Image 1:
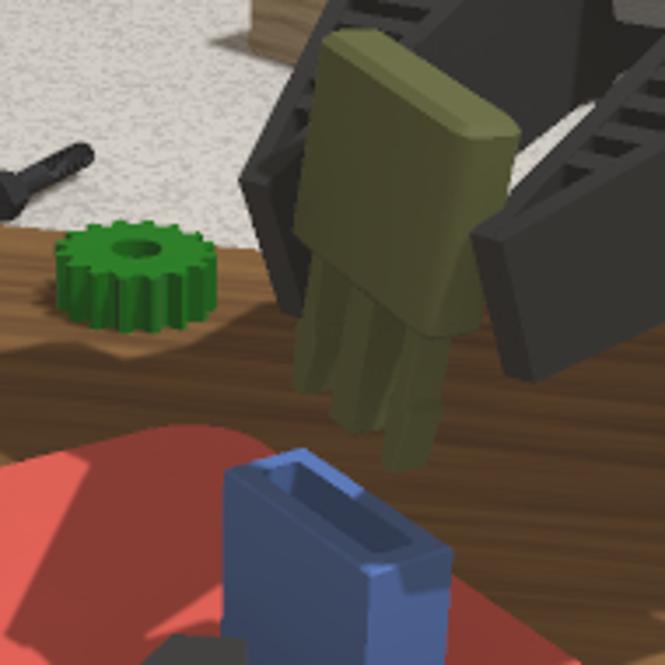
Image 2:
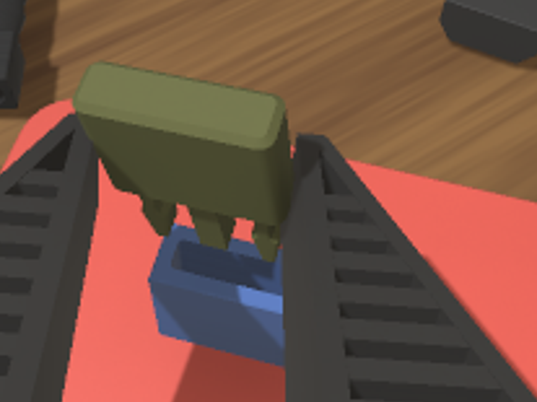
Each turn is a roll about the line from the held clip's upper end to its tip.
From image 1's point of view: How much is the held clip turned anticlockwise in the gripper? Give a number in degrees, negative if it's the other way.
-14
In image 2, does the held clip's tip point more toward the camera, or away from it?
Away
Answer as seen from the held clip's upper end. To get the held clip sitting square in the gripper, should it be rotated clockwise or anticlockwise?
Anticlockwise
